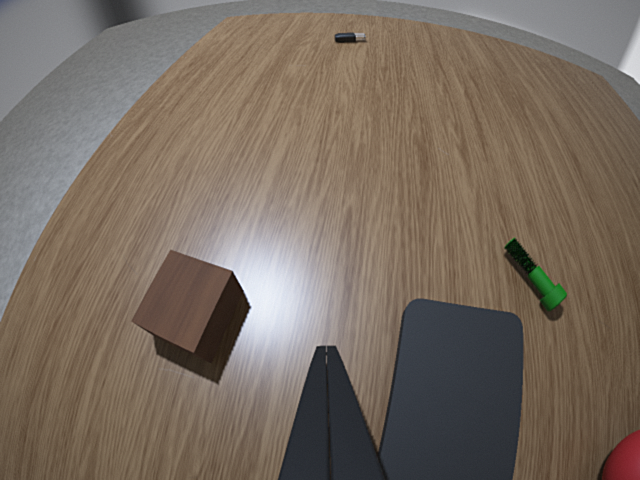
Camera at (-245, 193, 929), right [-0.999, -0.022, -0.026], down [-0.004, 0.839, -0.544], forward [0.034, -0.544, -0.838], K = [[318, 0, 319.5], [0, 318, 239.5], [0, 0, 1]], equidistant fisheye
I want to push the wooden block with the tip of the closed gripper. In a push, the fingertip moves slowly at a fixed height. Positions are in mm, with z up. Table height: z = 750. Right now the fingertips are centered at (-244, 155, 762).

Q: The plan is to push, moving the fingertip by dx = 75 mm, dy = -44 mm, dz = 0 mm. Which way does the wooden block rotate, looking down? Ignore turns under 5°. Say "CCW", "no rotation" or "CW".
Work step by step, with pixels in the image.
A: The push goes from (326, 350) to (205, 274).
In the image, it goes mostly left.
The center of mass is at (188, 305).
The push's line passes above the center of mass.
Pushing left, above the center of mass, turns it counterclockwise.
Answer: CCW

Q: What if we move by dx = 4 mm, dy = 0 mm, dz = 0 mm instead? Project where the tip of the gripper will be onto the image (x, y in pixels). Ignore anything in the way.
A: (318, 350)
